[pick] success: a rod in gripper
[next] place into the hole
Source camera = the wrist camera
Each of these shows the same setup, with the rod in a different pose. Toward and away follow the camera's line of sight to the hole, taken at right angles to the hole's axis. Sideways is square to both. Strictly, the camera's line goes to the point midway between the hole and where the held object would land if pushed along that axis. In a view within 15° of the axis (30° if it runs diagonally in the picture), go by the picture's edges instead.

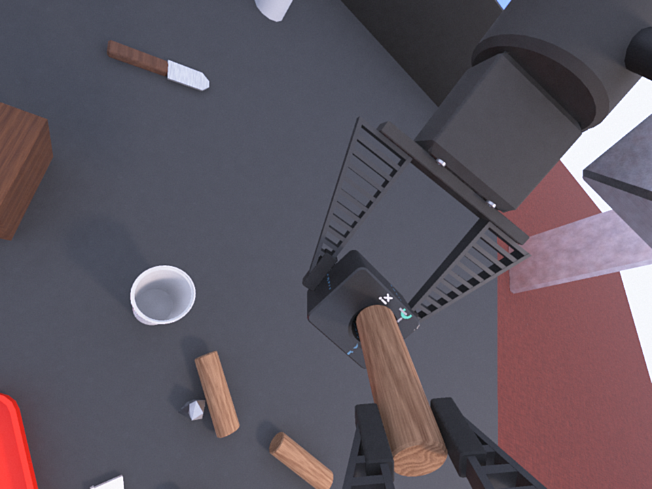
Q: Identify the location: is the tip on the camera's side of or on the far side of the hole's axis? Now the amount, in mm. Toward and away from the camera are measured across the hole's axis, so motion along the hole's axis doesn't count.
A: 5.8 mm to the camera's side
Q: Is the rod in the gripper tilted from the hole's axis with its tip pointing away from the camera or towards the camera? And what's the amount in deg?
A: 10° towards
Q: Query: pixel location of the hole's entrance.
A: (373, 328)
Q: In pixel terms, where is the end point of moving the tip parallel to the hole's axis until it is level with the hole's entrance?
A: (374, 317)
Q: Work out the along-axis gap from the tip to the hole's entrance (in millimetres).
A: 1.7

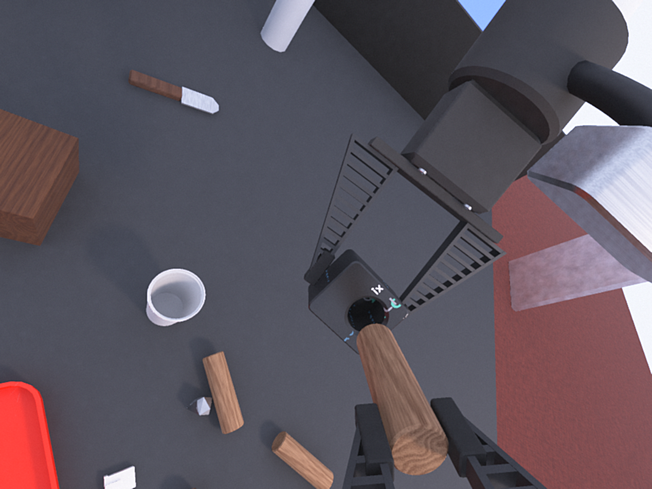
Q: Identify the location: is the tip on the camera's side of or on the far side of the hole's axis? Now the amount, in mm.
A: 2.5 mm to the far side
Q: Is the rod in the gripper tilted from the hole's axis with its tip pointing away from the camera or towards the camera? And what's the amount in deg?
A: 0°
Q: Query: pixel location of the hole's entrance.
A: (366, 316)
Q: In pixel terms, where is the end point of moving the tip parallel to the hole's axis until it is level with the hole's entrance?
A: (366, 321)
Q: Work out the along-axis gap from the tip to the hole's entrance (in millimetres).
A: 20.9

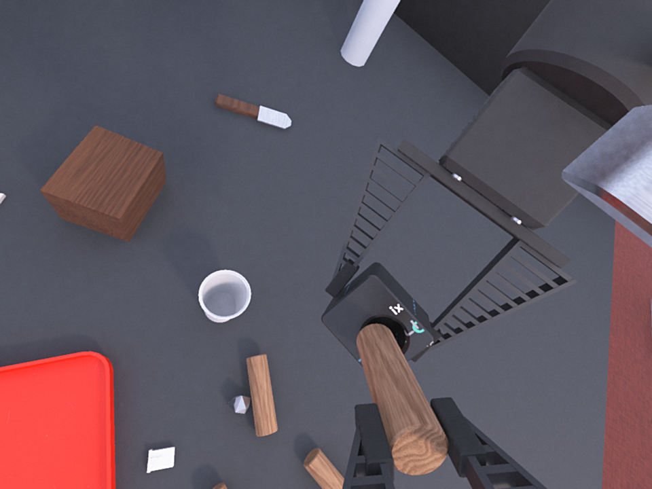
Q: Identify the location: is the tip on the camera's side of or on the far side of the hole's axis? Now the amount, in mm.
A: 0.6 mm to the far side
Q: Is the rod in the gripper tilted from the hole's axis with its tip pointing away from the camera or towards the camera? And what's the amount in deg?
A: 1° towards
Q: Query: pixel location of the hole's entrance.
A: (383, 338)
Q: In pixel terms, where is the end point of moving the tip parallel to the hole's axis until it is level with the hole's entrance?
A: (375, 337)
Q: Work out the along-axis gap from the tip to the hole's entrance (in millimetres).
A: 2.6

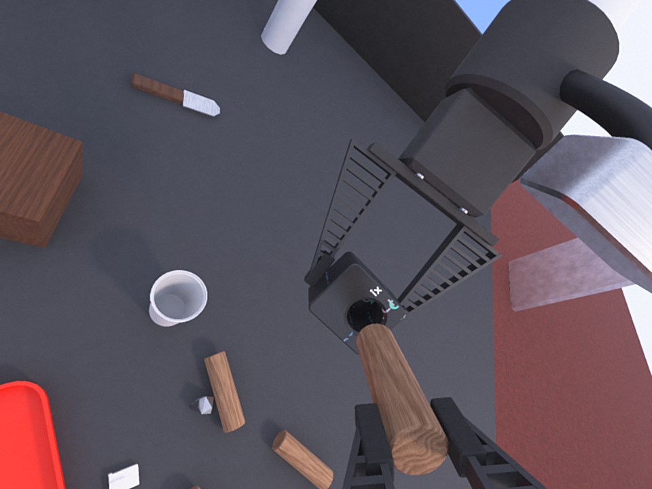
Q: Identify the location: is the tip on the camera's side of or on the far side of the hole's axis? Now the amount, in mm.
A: 0.0 mm
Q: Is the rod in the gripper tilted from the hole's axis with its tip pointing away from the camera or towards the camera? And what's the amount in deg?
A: 0°
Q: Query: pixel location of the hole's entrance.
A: (365, 317)
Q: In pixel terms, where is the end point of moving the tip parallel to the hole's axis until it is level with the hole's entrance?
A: (365, 317)
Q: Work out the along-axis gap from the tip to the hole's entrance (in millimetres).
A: 25.0

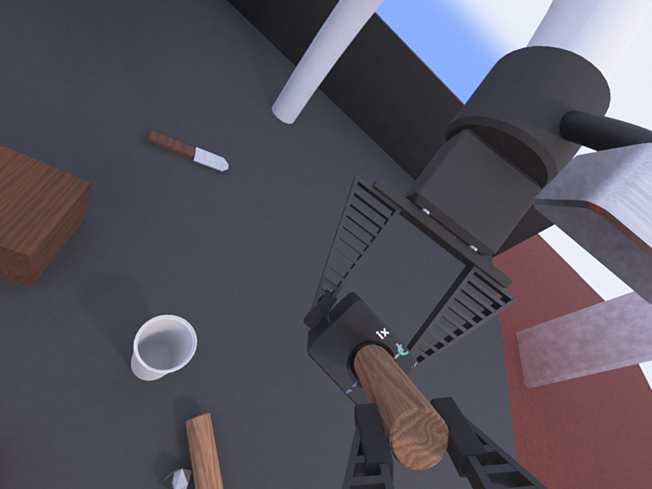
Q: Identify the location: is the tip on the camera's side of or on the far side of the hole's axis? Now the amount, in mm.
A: 1.8 mm to the camera's side
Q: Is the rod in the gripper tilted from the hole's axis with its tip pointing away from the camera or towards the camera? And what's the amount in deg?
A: 1° away
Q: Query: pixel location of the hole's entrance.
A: (371, 364)
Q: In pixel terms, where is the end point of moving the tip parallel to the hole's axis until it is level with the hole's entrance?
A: (371, 361)
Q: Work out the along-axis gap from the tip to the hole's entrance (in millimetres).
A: 2.2

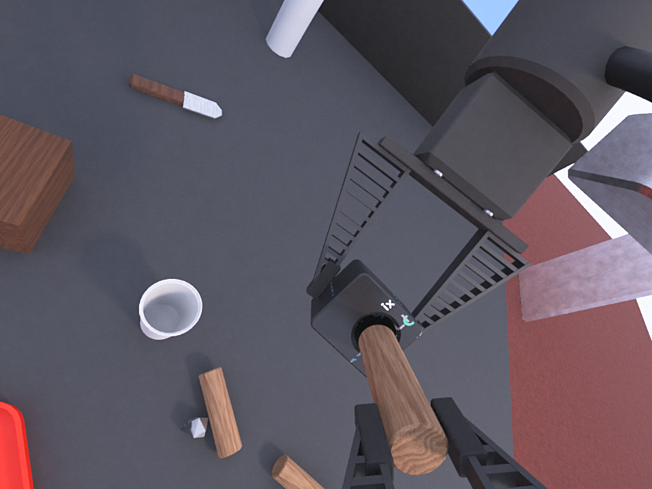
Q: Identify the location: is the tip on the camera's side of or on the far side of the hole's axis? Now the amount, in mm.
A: 2.5 mm to the far side
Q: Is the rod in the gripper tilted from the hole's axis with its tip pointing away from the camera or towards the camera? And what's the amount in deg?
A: 1° towards
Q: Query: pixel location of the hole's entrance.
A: (376, 335)
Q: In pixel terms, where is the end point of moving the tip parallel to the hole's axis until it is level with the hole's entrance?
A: (376, 340)
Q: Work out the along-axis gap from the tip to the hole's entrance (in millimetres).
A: 1.2
